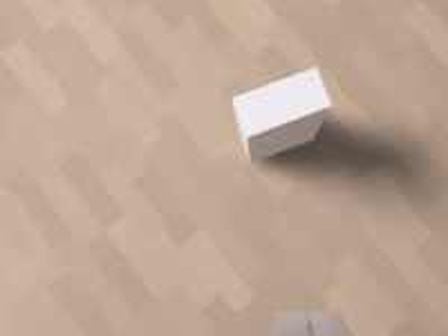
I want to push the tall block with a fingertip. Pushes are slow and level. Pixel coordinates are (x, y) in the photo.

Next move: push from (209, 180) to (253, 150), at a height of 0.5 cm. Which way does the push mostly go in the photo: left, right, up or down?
right

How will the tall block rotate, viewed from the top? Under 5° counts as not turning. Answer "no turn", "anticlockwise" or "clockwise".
no turn
